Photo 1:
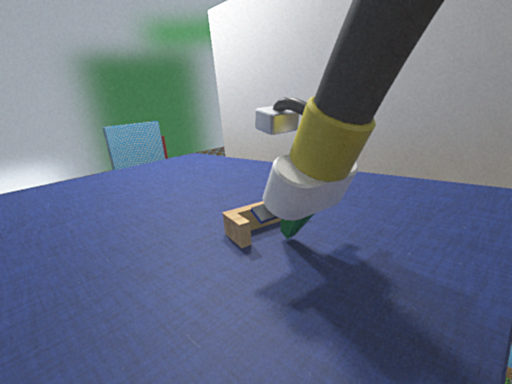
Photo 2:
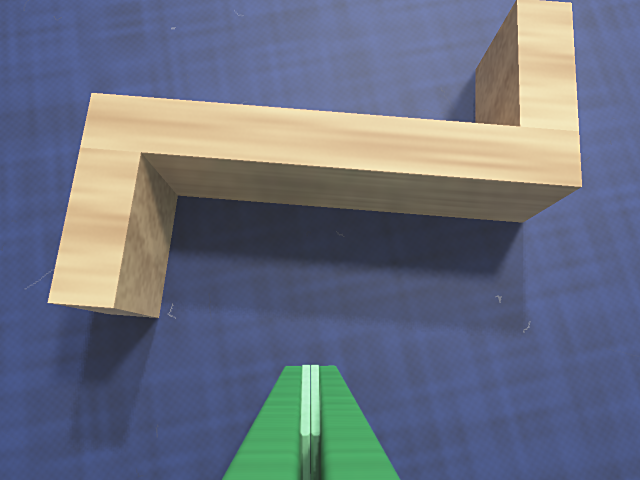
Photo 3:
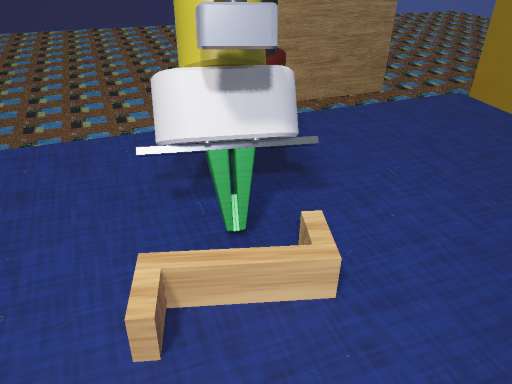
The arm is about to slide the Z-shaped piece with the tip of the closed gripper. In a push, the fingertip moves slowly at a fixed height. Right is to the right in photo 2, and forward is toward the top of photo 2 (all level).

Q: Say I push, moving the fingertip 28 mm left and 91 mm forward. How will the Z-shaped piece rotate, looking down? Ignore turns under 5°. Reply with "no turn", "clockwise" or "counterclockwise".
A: clockwise
